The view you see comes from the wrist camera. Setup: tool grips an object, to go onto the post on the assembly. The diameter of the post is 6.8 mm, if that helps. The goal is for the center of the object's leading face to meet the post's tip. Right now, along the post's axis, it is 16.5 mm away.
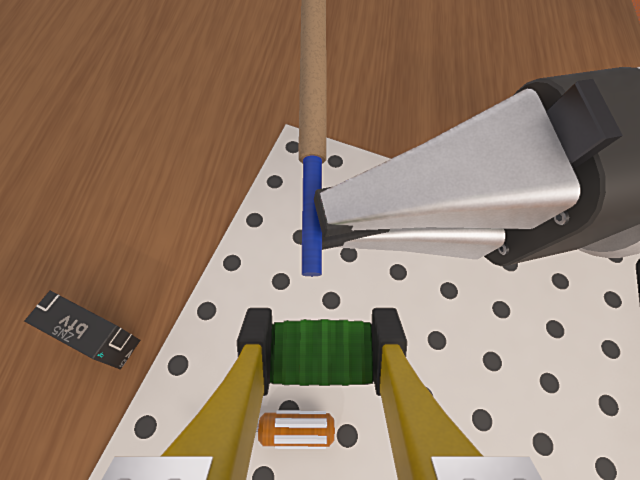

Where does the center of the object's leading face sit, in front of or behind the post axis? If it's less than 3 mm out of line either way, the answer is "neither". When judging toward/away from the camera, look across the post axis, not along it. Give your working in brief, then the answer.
Leading end at (321, 323), post at (311, 274)
Gap along the axis ≈ 16.5 mm
Pushed straight on, it lands at (321, 269)
Its miss has a component of 5.0 px toward the viewer
Scale that way ≈ 0.67 px/mm
Offset = 5.0 / 0.67 = 7.5 mm
Final answer: In front

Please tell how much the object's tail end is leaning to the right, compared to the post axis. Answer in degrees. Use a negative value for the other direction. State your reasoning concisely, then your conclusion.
Leading end at (321, 323)
10 mm back along its center line: (321, 359)
If it were straight, that would be at (321, 359)
The difference has a component of 0.0 px to the right
At about 3.45 px/mm, that's 0.0 / 3.45 = 0.0 mm
Its tail end leans asin(0.0 / 10) = 0° that way
Final answer: 0

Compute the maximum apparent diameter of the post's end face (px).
21

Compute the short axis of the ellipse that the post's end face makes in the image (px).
4

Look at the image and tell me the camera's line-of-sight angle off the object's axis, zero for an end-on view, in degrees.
85

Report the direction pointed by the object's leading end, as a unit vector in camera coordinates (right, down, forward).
[0.00, -0.96, 0.29]
